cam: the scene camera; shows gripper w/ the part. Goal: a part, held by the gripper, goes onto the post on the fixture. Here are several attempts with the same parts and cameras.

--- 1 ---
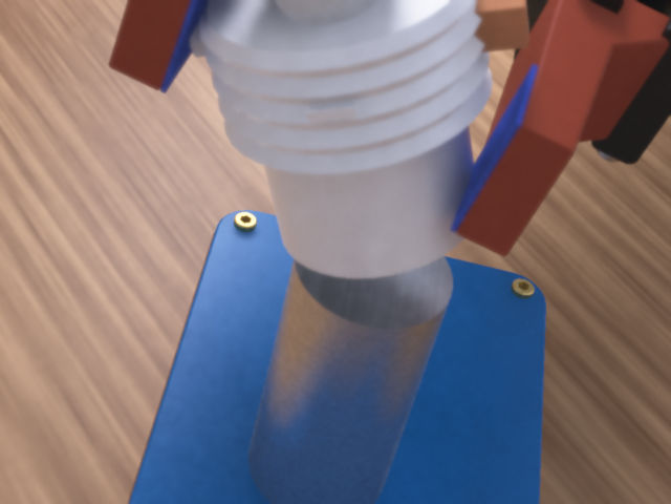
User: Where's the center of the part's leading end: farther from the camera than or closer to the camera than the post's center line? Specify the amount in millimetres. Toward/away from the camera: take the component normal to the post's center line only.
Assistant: closer, 1.2 mm
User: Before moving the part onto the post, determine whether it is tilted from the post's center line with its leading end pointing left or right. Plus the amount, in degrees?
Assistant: right, 21.9°
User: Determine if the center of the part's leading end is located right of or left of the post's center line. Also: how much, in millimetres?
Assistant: left, 1.4 mm
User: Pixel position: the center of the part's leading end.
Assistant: (379, 217)

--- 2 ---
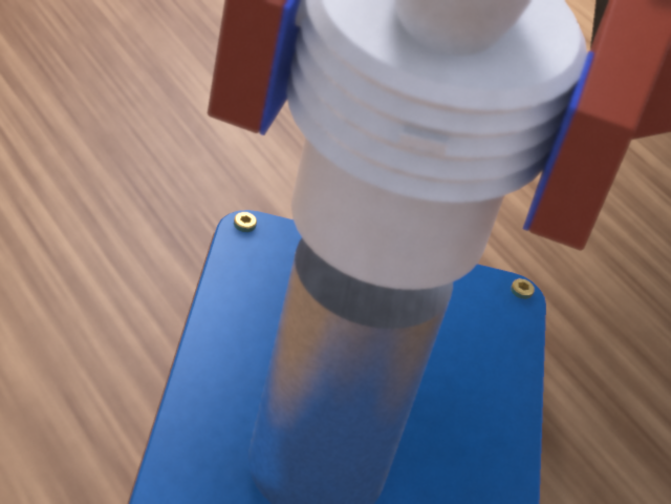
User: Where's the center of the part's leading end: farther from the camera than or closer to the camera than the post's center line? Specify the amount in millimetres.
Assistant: 0.0 mm
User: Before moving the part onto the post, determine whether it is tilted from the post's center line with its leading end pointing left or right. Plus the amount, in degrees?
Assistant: 0.0°
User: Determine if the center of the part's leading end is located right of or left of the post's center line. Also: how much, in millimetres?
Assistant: 0.0 mm
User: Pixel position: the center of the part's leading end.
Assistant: (389, 219)

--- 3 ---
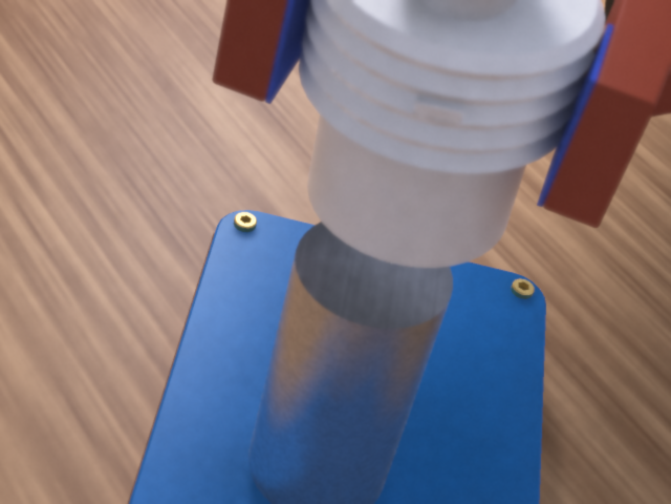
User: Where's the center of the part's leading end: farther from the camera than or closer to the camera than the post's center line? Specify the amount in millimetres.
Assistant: closer, 0.8 mm
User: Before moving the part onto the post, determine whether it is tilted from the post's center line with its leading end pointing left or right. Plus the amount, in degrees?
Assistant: right, 2.1°
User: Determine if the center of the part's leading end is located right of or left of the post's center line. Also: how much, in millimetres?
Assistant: right, 1.8 mm
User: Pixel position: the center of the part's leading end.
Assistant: (407, 198)

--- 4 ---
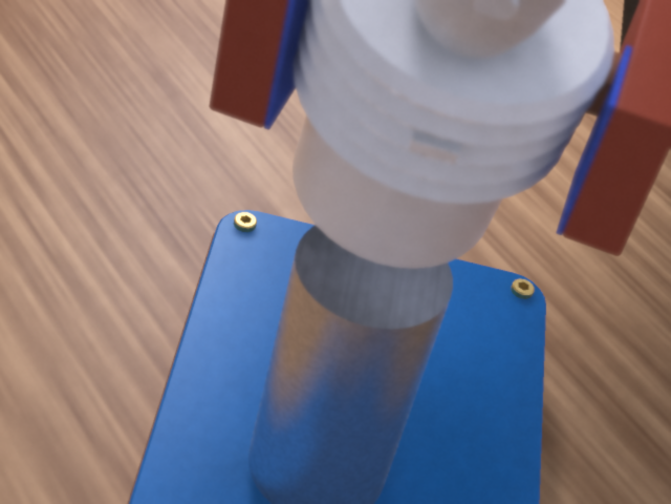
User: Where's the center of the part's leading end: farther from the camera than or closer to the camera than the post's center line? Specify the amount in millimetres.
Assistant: closer, 2.1 mm
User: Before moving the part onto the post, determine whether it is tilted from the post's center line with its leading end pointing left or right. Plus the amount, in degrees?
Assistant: left, 4.6°
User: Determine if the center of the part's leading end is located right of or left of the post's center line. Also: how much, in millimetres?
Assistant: left, 0.9 mm
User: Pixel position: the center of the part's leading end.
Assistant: (393, 183)

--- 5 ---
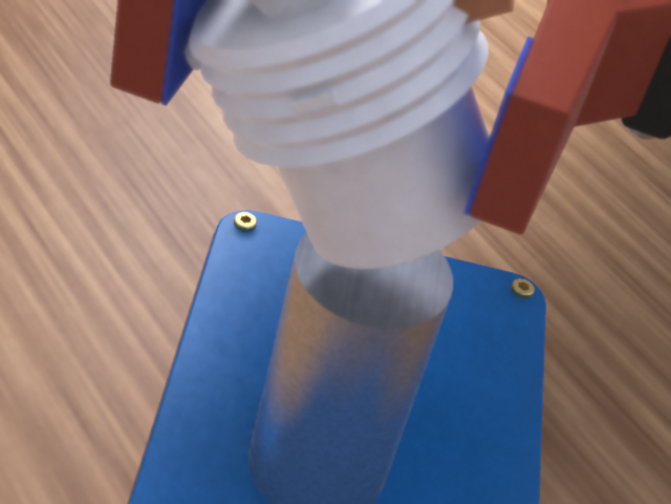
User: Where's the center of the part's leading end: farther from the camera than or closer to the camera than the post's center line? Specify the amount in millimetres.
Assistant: closer, 0.3 mm
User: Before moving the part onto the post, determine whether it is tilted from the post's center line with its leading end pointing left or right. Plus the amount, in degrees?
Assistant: right, 32.8°
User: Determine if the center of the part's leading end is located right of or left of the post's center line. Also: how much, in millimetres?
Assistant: right, 1.8 mm
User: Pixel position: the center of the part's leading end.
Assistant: (406, 206)

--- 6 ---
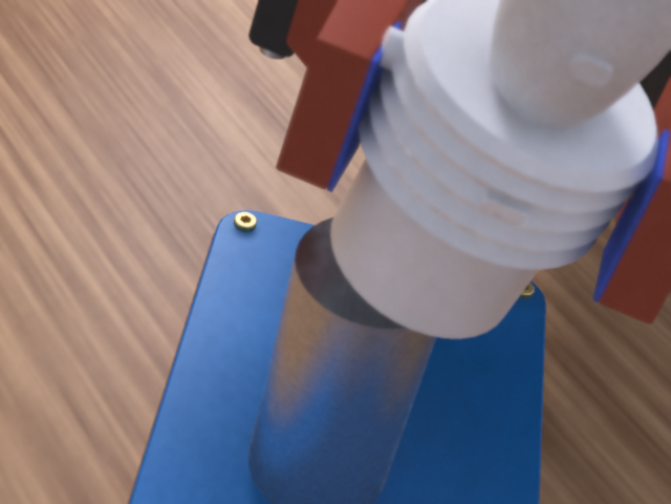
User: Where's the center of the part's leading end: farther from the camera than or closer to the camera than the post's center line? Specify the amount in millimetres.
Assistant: closer, 1.5 mm
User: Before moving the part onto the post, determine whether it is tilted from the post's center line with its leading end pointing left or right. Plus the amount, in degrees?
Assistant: left, 11.4°
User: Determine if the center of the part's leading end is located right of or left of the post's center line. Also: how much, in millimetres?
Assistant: right, 6.4 mm
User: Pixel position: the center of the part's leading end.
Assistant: (421, 261)

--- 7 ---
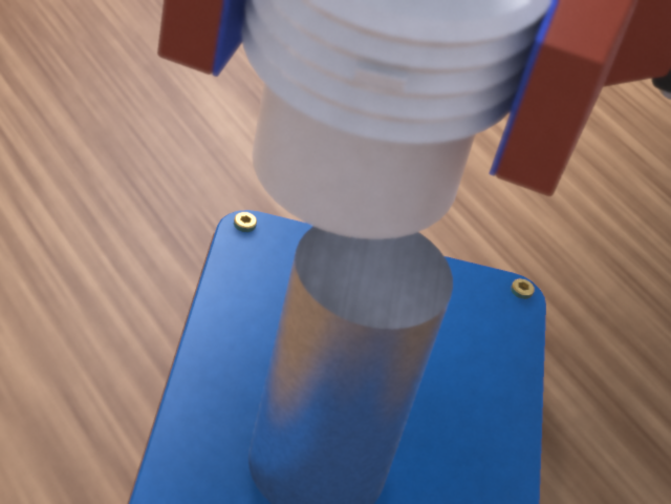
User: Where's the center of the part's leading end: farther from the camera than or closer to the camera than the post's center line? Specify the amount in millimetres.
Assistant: closer, 2.9 mm
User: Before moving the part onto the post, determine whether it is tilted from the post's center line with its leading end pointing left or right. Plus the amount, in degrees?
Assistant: right, 0.7°
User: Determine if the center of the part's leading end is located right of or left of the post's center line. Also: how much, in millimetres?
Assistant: left, 6.7 mm
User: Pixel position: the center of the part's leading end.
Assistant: (355, 167)

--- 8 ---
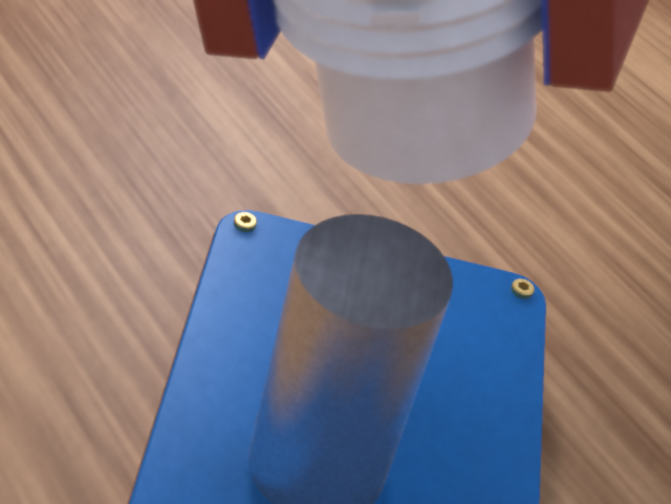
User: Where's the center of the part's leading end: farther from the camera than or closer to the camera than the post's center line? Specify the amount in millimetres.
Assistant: farther, 2.5 mm
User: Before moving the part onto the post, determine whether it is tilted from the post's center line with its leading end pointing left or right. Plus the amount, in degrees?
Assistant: right, 17.4°
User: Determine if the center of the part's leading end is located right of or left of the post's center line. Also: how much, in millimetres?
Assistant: right, 1.4 mm
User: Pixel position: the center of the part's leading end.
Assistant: (430, 116)
